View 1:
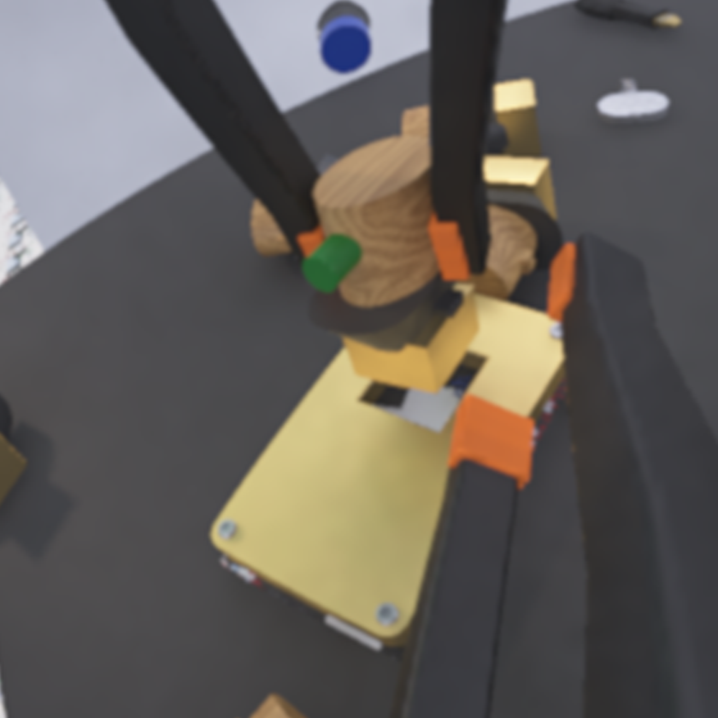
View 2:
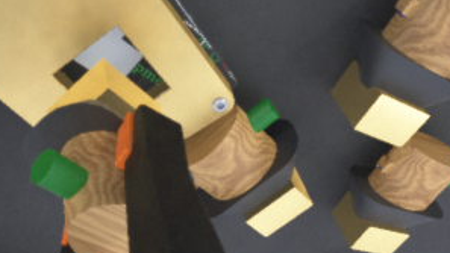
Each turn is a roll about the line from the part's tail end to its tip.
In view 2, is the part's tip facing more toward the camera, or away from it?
away
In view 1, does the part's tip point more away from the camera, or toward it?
away
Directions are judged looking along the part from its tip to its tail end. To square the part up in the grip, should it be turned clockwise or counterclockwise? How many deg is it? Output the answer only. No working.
clockwise, 16°
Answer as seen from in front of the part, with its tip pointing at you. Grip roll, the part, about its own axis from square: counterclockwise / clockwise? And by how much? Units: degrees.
counterclockwise, 16°
